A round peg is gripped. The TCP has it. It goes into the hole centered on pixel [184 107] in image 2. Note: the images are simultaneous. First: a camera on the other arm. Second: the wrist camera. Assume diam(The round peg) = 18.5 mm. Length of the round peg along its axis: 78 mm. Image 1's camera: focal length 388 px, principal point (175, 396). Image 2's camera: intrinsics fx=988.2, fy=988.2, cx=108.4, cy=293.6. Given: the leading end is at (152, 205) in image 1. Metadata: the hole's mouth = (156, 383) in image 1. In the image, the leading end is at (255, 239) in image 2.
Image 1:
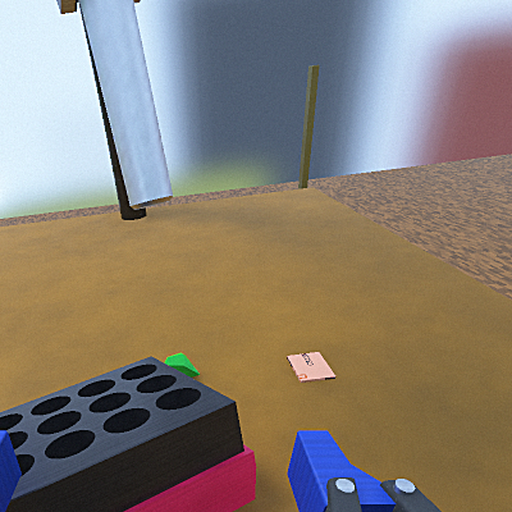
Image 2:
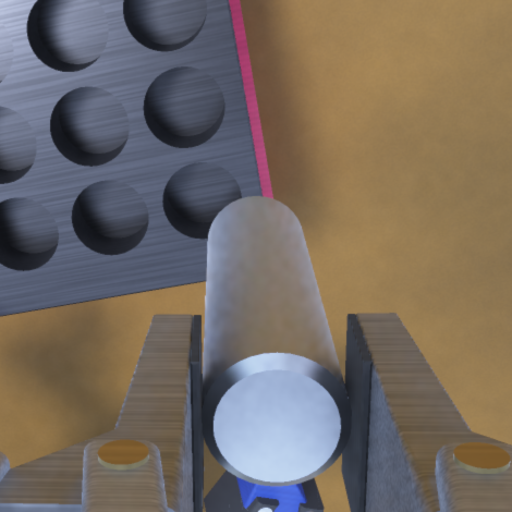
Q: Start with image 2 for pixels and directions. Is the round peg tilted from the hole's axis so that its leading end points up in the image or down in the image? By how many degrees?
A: 0°
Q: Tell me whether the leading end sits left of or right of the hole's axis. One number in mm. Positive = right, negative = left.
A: 17.0
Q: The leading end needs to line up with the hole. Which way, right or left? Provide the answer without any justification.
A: left
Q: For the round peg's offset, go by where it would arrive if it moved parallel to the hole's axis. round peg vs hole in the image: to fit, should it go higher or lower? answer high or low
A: high
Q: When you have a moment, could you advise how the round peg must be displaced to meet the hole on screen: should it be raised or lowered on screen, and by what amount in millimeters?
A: Raised, 11.5 mm
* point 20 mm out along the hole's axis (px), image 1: (146, 348)
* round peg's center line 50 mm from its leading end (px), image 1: (119, 57)
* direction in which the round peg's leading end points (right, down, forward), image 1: [0.22, 0.88, 0.41]
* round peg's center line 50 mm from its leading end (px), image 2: (266, 338)
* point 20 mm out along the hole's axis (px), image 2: (181, 121)
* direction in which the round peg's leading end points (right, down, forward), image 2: [0.10, -0.34, 0.93]
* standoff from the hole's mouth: 82.7 mm
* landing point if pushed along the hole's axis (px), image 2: (245, 151)
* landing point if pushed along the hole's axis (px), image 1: (192, 381)
